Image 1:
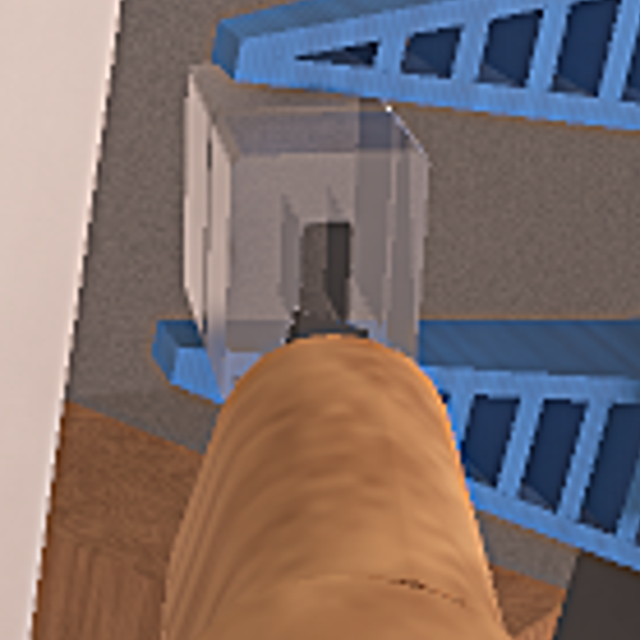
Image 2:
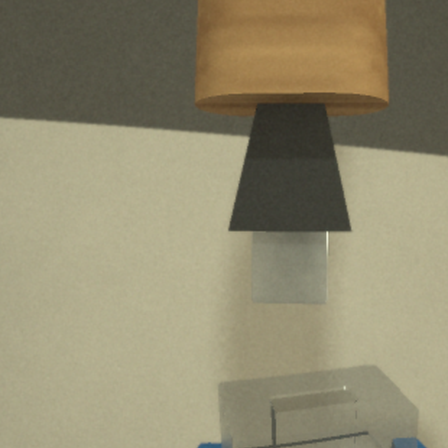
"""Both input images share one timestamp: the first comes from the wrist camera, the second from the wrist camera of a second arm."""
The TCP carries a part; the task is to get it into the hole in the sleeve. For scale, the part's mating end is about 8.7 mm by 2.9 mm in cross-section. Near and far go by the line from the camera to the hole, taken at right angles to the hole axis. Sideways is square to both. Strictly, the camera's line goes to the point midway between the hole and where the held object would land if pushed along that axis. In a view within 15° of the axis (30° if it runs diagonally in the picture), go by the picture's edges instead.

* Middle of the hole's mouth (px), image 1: (325, 283)
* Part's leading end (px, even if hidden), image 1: (295, 368)
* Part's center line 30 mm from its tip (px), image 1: (311, 573)
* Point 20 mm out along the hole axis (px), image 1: (387, 406)
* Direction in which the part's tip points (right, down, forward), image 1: [0.03, -0.15, 0.99]
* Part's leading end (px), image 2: (289, 302)
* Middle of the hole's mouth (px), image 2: (313, 399)
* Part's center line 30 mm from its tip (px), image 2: (291, 46)
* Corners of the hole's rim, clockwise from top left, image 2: (269, 397), (347, 387), (357, 400), (276, 411)
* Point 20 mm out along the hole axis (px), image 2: (311, 228)
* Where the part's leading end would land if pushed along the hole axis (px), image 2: (291, 385)
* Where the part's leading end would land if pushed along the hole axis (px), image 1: (268, 305)
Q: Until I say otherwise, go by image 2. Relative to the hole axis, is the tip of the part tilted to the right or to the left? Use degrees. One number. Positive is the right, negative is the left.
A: -2
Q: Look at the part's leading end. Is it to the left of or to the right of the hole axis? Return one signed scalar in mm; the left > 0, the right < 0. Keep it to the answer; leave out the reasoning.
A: 2.5
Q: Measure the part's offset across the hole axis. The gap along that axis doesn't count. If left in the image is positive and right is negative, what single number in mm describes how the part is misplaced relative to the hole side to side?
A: +2.5 mm
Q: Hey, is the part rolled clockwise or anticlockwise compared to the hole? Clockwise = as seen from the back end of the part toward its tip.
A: Clockwise
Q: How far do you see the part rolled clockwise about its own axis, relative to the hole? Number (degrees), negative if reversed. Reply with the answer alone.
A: 16
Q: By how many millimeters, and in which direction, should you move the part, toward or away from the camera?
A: 3.7 mm toward the camera
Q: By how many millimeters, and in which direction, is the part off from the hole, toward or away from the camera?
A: 3.7 mm away from the camera
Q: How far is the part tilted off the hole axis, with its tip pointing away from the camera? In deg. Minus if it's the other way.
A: -10
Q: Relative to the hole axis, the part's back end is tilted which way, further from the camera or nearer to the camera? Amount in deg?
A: Further, 10 degrees
